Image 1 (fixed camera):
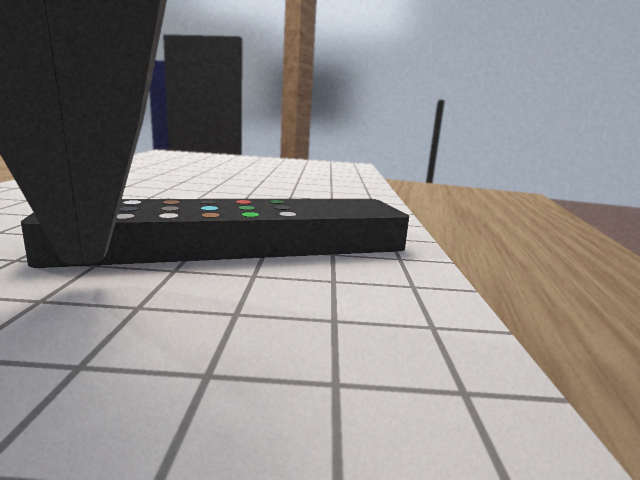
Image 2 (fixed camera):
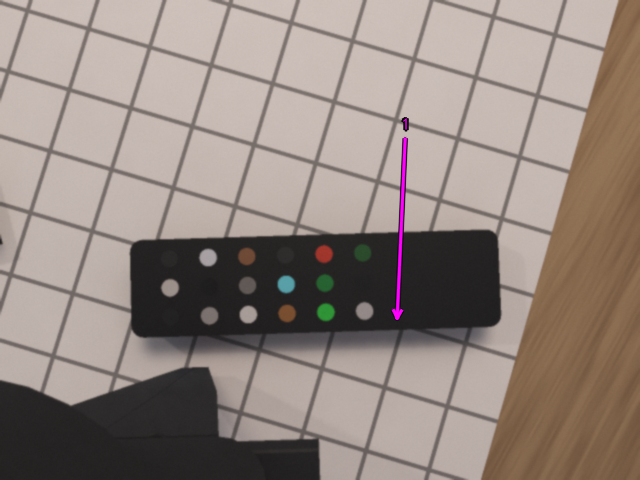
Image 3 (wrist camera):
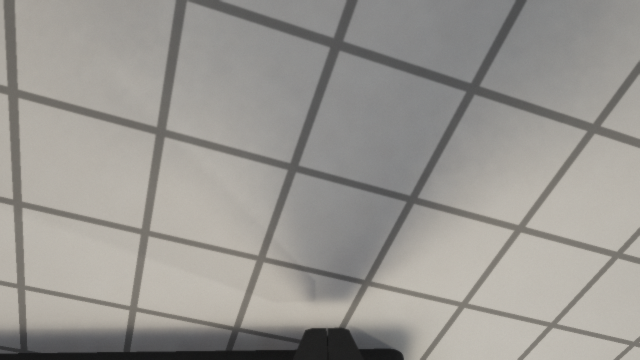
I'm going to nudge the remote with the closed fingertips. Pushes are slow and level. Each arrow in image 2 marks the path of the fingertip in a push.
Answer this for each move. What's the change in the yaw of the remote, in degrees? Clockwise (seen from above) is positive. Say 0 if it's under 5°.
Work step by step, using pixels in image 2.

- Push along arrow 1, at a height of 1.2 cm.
Center of mass: [315, 281]
Path: [405, 138] to [397, 318]
Looking along the push, its line passes 3.5 cm left of the center of mass.
Pushing on the left turns it clockwise.
Answer: 26
